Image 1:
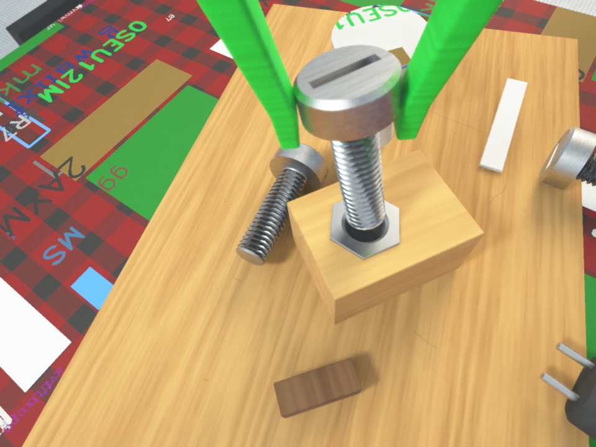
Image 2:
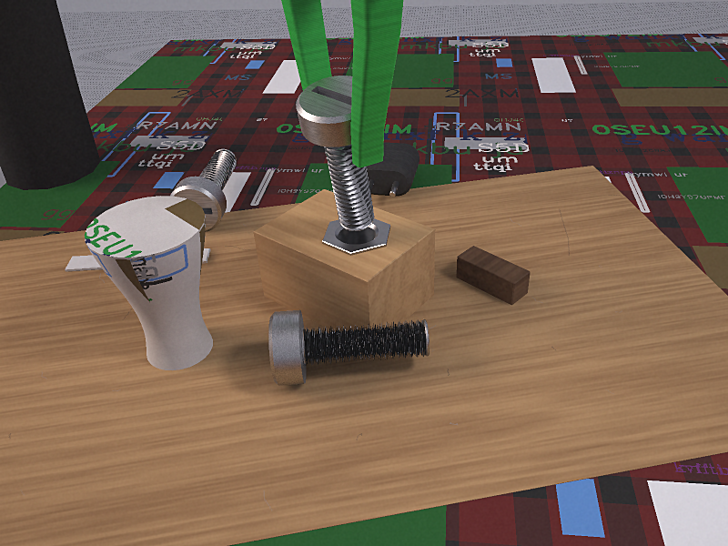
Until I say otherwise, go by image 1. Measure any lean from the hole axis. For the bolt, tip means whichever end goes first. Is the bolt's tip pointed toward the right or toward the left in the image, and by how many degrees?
Toward the right, 11°
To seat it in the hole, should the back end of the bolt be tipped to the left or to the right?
right
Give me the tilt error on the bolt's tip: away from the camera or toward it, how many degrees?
Toward the camera, 8°
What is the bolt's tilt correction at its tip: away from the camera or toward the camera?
The tip needs 8° away from the camera.
